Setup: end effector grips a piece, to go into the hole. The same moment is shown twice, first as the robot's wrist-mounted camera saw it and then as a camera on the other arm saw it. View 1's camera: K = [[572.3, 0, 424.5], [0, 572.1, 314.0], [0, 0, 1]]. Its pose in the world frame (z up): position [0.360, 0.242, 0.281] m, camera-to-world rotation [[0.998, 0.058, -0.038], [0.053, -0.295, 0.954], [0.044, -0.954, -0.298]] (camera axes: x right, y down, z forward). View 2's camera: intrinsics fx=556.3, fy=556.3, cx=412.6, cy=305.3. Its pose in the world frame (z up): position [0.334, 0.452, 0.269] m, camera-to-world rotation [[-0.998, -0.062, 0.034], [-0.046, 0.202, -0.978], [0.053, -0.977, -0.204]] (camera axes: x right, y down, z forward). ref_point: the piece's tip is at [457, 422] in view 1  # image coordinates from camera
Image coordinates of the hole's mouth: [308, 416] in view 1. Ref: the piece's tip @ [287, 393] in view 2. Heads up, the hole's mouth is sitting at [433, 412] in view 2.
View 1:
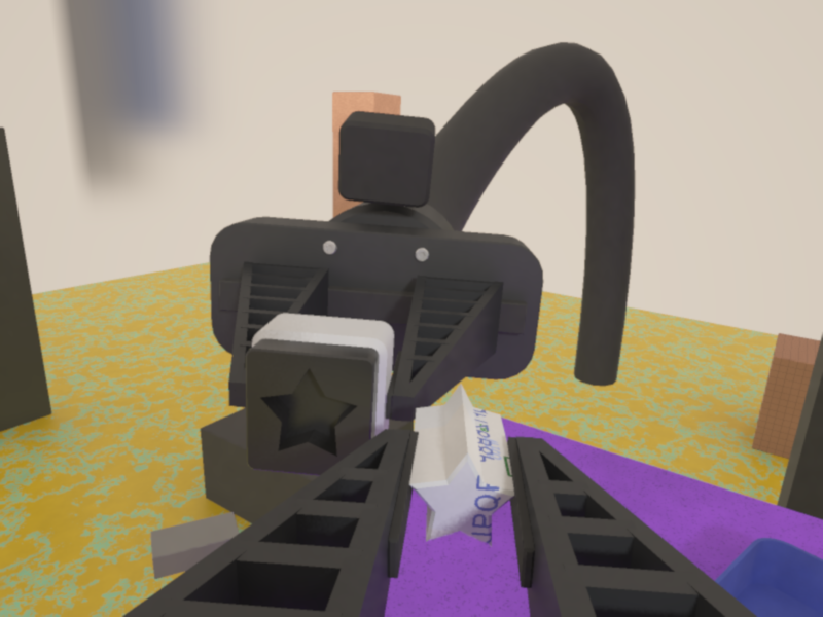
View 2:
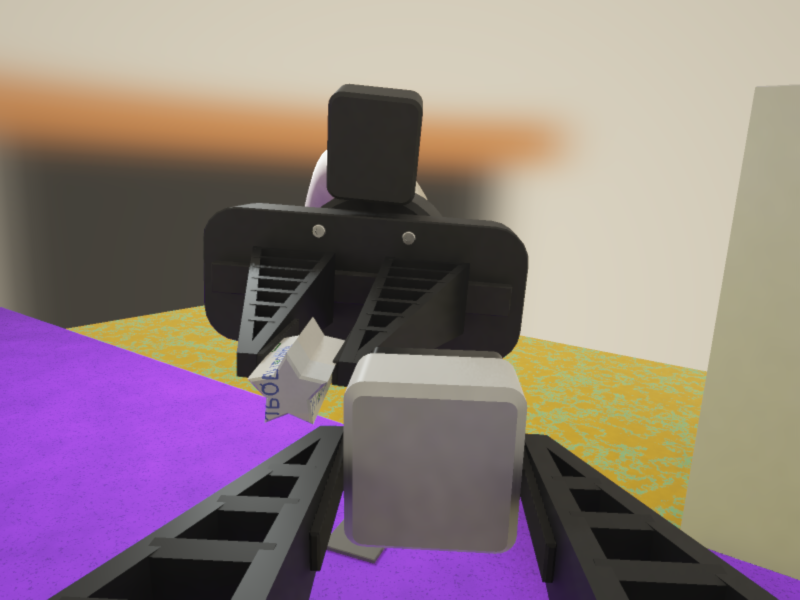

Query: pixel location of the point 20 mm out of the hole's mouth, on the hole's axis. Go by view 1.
[279, 466]
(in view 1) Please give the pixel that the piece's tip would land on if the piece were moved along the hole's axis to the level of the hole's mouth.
[457, 420]
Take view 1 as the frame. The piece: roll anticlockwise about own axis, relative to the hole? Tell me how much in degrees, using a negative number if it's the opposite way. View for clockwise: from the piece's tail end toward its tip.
0
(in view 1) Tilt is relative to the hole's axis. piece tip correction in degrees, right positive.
2
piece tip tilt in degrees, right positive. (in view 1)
-2
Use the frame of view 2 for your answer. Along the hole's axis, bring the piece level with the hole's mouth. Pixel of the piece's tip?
[285, 396]
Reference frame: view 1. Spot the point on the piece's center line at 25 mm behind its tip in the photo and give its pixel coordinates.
[461, 492]
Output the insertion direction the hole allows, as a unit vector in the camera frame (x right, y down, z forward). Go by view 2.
[-0.05, 0.24, -0.97]
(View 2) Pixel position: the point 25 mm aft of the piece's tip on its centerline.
[311, 353]
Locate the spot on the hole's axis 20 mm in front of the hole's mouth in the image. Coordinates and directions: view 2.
[434, 376]
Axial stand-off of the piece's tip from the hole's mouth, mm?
1.3 mm
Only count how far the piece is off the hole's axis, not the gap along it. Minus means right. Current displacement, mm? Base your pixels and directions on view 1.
-29.2 mm
